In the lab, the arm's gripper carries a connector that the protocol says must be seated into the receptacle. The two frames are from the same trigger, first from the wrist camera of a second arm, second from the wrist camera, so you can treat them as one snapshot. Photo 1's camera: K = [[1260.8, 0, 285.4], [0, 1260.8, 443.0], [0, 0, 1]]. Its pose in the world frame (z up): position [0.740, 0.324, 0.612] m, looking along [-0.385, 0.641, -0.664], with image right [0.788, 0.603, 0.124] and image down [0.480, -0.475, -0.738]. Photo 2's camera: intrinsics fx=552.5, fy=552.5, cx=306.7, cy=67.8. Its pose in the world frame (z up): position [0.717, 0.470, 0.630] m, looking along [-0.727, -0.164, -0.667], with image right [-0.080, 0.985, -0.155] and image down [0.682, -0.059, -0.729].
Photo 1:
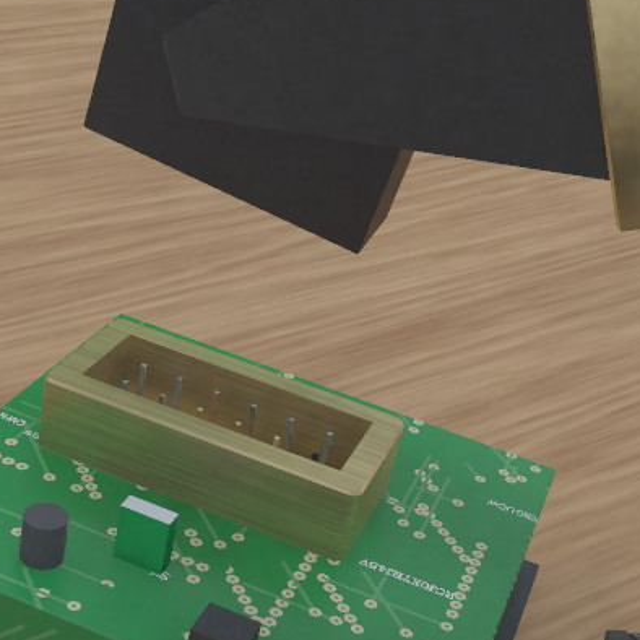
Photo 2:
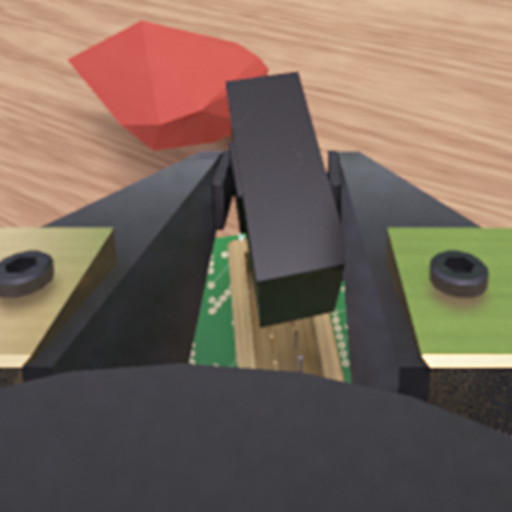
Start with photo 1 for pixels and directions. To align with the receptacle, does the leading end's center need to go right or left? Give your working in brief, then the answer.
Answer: Leading end at (238, 174), receptacle at (229, 398)
Gap along the axis ≈ 32.7 mm
Pushed straight in, it lands at (200, 386)
Its miss has a component of 30.5 px left
Scale that way ≈ 6.93 px/mm
Offset = 30.5 / 6.93 = 4.4 mm
=> Right
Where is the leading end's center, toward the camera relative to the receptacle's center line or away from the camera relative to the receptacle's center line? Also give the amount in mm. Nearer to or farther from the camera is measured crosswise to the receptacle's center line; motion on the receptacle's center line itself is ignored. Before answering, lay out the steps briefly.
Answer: Photo 1: leading end at (238, 174), receptacle at (229, 398)
Photo 2: leading end at (278, 226), receptacle at (282, 319)
Let g be the gap along the axis, d the offset away from photo 1's camera, and s the offset to the right in photo 1
s ≈ -4.4 mm
In photo 1 it looks 29.1 mm out along the axis: 0.86 g + 0.51 d + 0.01 s = 29.1
In photo 2 it looks -0.2 mm across the axis (right is positive): 0.91 d + 0.42 s = -0.2
Solving: g = 32.8 mm, d = 1.8 mm
=> 1.8 mm away
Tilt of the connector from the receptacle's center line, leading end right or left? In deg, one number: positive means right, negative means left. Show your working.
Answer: Leading end at (238, 174)
10 mm back along its center line: (261, 104)
If it were straight, that would be at (251, 100)
The difference has a component of 10.8 px right
At about 7.89 px/mm, that's 10.8 / 7.89 = 1.4 mm
Its rear end leans asin(1.4 / 10) = 8° that way, so its leading end points left
=> -8
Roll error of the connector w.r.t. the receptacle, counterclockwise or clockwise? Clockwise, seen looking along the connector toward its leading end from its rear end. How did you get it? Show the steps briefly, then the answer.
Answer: Across its leading end, its midline runs from (107, 113) to (372, 237)
Matched to the receptacle, that would run from (110, 112) to (370, 239)
So it's rolled about 3° counterclockwise
=> Counterclockwise
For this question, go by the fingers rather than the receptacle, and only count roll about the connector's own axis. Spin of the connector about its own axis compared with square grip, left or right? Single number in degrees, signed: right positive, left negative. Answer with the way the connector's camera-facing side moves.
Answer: 12
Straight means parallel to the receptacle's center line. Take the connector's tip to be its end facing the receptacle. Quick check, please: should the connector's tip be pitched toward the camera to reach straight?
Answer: Yes
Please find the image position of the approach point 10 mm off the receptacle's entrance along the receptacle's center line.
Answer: (240, 338)
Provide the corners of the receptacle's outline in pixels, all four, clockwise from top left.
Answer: (81, 374), (130, 334), (373, 422), (340, 470)
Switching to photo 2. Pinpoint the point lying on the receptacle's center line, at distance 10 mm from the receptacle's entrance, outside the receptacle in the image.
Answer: (281, 299)
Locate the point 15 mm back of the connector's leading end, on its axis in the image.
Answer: (279, 192)
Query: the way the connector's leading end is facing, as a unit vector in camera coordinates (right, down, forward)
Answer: [-0.05, 0.66, 0.75]
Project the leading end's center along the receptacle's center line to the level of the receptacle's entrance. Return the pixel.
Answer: (281, 300)
